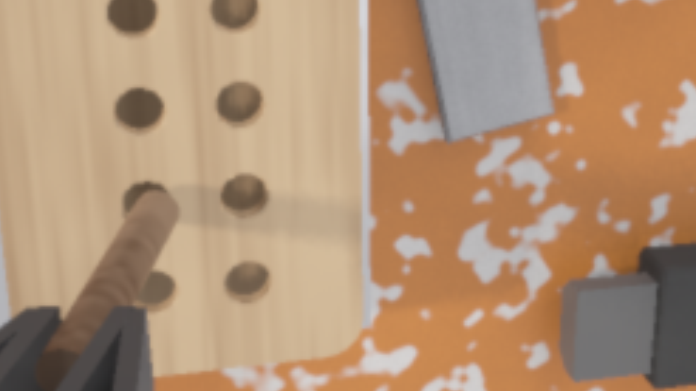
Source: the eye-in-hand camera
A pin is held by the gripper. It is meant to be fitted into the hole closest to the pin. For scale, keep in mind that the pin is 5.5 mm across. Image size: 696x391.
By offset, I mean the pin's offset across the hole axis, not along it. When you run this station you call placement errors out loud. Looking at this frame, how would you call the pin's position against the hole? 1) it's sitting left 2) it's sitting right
2
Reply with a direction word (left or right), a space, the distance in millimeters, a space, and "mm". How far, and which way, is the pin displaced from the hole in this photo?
right 1 mm
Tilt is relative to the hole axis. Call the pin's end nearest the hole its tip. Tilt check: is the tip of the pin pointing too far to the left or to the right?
right
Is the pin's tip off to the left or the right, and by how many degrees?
The right, 16°
